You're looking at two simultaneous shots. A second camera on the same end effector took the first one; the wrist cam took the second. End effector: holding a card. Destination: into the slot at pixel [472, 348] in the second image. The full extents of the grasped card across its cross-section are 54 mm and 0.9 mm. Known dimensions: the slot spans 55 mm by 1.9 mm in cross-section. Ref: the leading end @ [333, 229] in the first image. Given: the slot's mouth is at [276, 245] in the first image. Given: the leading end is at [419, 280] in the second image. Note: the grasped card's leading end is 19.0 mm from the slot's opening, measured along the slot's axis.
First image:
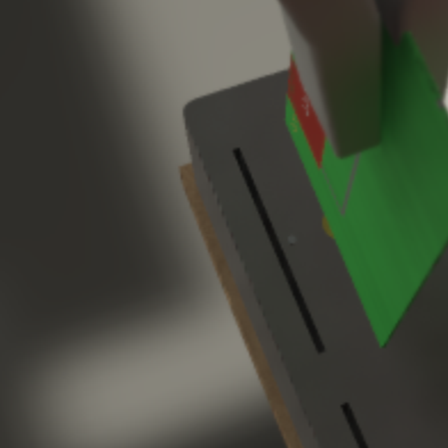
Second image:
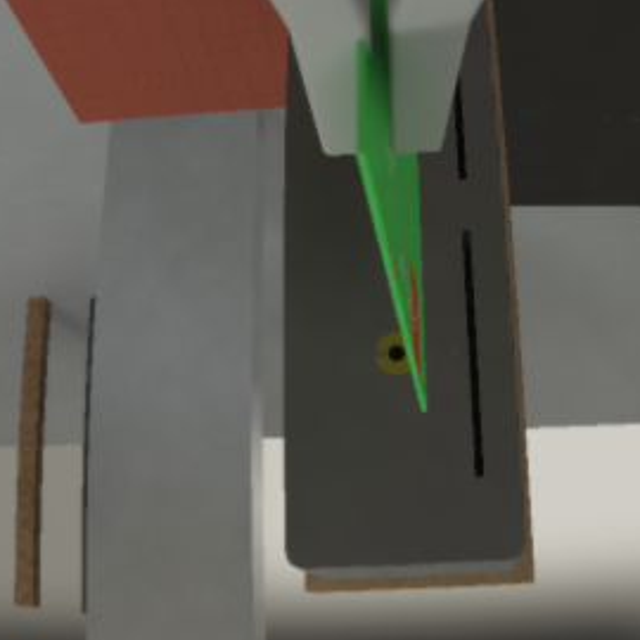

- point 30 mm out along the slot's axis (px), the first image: [274, 184]
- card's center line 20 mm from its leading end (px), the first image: [341, 194]
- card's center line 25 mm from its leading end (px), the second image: [407, 217]
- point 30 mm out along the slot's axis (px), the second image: [468, 302]
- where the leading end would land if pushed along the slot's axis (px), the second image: [426, 311]
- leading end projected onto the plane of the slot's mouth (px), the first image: [329, 265]

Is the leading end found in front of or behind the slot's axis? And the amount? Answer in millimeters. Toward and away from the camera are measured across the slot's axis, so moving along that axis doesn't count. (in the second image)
behind, 9.8 mm

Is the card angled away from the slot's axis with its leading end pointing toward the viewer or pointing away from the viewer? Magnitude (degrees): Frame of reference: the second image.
toward, 6 deg

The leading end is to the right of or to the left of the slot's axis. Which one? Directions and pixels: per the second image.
left

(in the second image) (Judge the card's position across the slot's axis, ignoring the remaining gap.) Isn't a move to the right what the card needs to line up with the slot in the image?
Yes
